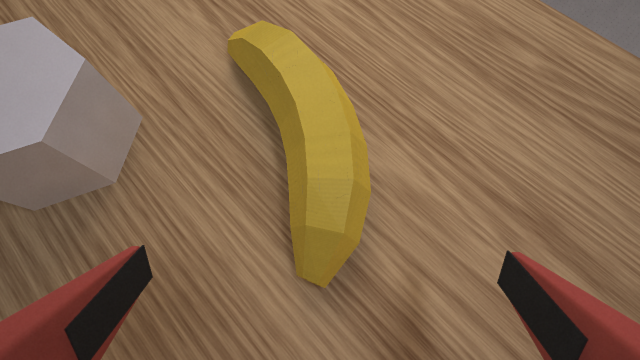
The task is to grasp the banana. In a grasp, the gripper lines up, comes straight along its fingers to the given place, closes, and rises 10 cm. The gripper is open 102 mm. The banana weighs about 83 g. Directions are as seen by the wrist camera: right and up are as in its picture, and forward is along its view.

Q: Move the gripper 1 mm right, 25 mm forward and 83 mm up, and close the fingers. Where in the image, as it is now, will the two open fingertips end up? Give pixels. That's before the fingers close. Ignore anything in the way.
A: (189, 21) and (463, 22)

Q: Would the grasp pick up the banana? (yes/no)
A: no

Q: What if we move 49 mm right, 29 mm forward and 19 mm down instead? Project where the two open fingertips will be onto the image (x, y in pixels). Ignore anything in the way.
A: (318, 291) and (585, 295)

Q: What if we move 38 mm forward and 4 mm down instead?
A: (199, 246) and (447, 250)

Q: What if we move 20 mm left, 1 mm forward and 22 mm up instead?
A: (81, 184) and (429, 189)

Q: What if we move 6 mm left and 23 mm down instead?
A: (127, 341) and (480, 348)

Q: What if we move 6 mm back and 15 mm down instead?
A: (135, 321) and (515, 328)

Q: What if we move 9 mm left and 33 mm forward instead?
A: (173, 239) and (429, 243)
